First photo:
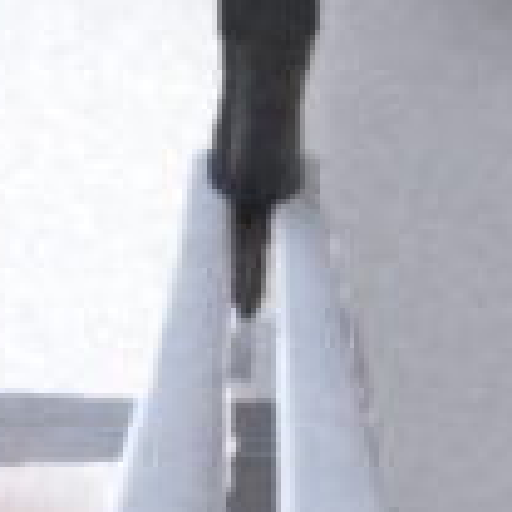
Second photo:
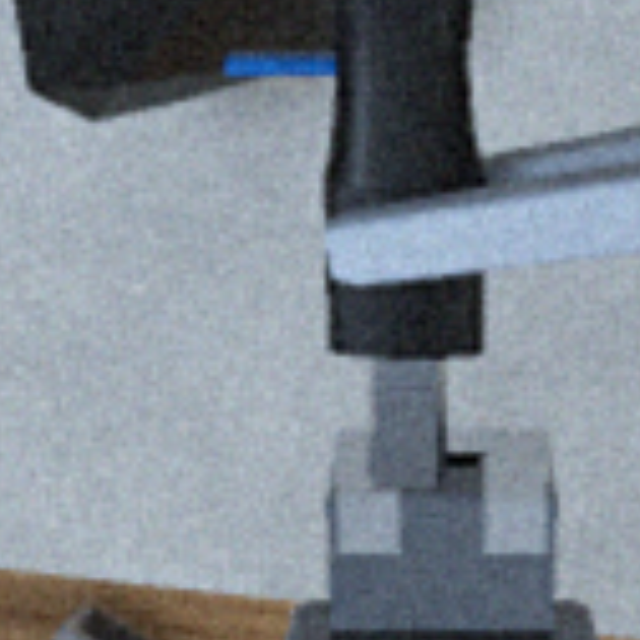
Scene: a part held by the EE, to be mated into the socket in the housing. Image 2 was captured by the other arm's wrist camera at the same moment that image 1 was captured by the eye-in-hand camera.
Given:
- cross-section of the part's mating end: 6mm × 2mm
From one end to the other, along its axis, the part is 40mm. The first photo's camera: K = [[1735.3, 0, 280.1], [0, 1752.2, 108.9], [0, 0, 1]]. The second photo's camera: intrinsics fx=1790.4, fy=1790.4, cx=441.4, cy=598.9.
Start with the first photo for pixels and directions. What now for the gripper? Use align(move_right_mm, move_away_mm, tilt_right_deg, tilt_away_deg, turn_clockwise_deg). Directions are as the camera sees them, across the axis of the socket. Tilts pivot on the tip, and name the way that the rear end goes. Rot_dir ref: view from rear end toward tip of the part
align(5.5, -2.1, -1, 0, -3)
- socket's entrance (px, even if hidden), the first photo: [296, 381]
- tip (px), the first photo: [240, 360]
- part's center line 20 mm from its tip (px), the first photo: [253, 197]
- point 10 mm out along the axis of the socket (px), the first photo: [302, 303]
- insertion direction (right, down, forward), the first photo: [-0.05, 0.80, 0.60]
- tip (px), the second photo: [407, 485]
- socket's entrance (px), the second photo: [441, 460]
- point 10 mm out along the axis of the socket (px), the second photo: [441, 340]
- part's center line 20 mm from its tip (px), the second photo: [404, 229]
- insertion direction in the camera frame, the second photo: [0.00, 0.88, 0.47]
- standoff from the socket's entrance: 0.2 mm
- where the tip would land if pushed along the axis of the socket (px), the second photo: [407, 487]
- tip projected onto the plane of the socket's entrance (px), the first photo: [240, 361]
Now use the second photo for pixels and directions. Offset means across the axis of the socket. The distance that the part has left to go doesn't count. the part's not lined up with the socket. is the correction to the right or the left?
to the right
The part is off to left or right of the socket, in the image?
Left
